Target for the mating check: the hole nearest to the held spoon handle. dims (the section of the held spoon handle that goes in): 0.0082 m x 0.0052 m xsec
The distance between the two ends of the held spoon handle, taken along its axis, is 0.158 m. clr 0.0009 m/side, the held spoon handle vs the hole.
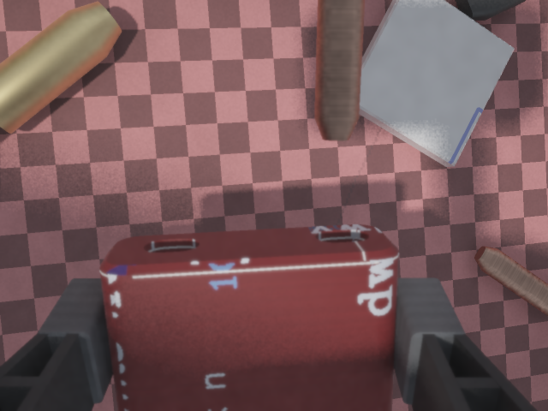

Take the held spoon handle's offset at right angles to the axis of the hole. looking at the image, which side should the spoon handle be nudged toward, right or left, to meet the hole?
right

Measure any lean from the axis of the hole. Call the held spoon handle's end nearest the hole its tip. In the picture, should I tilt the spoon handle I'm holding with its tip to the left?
No

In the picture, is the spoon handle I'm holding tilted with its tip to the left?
Yes

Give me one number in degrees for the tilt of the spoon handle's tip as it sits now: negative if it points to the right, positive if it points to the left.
+2°

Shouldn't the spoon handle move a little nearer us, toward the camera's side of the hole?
Yes

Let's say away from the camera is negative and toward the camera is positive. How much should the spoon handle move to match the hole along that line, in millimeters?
+5.1 mm

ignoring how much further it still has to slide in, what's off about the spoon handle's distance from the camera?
it's too far
